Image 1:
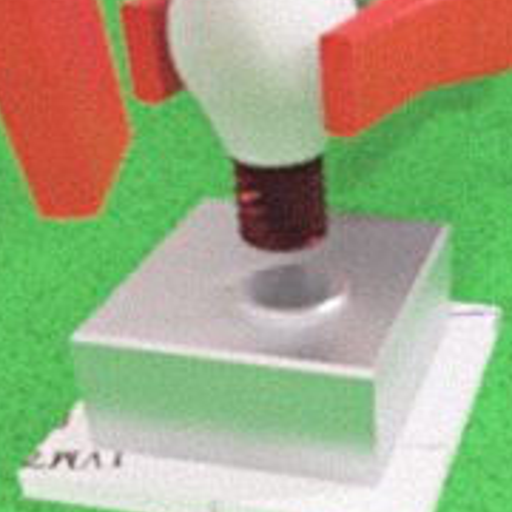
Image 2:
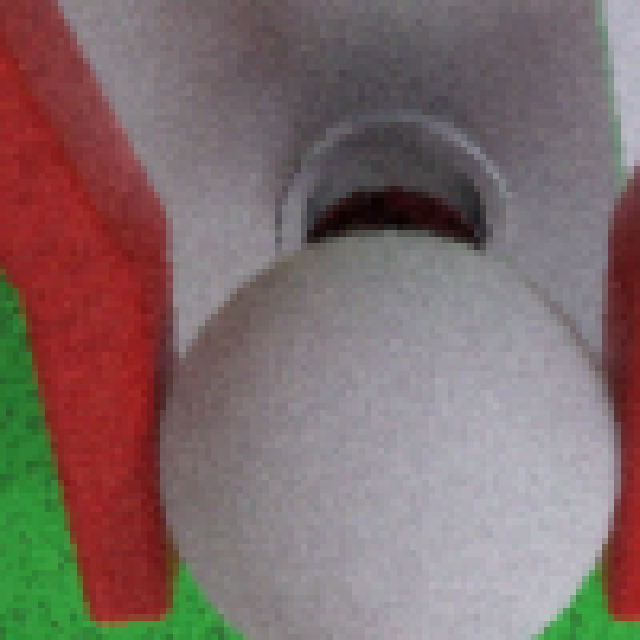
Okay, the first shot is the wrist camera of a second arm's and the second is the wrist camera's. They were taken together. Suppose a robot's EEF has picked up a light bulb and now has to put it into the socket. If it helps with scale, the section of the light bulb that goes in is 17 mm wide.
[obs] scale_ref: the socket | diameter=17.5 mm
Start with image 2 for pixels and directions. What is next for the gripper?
It's lined up and straight, so guide it straight in.
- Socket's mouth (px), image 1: [289, 285]
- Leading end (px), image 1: [284, 234]
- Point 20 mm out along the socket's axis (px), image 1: [281, 187]
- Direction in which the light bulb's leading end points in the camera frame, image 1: [-0.01, 0.82, 0.57]
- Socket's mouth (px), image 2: [394, 232]
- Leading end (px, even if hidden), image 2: [393, 271]
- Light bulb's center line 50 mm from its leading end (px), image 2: [387, 562]
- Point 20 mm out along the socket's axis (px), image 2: [396, 311]
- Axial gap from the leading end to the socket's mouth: 10.6 mm
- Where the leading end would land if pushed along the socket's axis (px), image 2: [392, 232]
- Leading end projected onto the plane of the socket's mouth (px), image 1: [288, 285]
